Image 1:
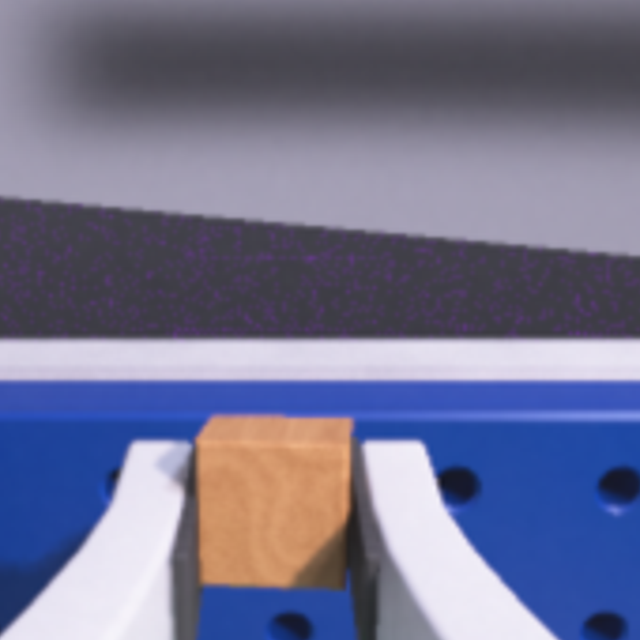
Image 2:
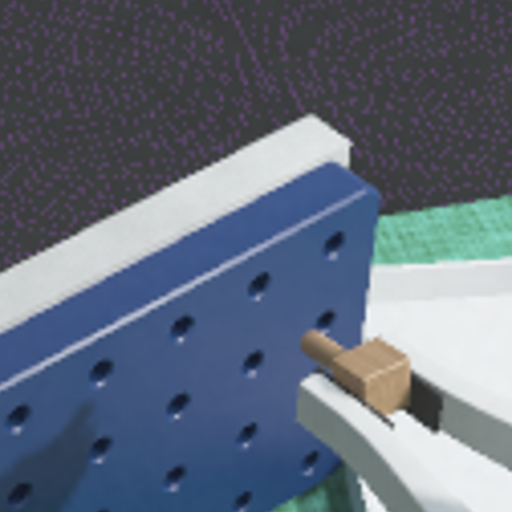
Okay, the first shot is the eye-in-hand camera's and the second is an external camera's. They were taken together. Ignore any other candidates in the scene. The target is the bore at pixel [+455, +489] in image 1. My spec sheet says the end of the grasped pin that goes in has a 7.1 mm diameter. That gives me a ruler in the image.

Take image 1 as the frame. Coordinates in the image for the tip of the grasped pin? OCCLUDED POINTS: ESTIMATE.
(295, 442)

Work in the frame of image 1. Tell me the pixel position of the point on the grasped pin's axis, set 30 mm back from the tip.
(275, 503)

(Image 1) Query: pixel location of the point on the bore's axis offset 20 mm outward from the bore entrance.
(473, 540)

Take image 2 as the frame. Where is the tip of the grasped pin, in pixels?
(304, 338)

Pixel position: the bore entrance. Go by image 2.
(259, 286)

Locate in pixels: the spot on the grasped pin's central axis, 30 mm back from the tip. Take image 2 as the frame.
(375, 385)

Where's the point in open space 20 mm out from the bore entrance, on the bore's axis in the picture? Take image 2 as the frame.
(305, 321)

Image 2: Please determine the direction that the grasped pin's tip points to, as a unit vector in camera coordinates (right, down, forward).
[-0.55, -0.51, 0.67]

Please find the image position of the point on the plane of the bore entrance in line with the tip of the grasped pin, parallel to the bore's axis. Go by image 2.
(185, 248)

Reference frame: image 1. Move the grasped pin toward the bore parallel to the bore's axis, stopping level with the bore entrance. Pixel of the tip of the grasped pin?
(290, 334)

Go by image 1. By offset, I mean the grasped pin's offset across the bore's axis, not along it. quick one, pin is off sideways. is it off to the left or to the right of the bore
to the left

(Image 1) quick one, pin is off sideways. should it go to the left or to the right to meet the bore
to the right

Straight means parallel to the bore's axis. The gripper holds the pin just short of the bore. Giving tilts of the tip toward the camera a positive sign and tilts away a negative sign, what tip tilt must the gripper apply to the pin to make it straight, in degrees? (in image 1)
+11°

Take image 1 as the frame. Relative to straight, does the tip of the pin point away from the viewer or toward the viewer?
away

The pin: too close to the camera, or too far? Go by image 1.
Too close

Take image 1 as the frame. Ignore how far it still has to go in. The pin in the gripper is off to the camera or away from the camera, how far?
To the camera, 36.4 mm.

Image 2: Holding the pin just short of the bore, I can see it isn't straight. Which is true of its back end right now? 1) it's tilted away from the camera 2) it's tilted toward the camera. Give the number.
2

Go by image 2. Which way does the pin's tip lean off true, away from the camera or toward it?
Away
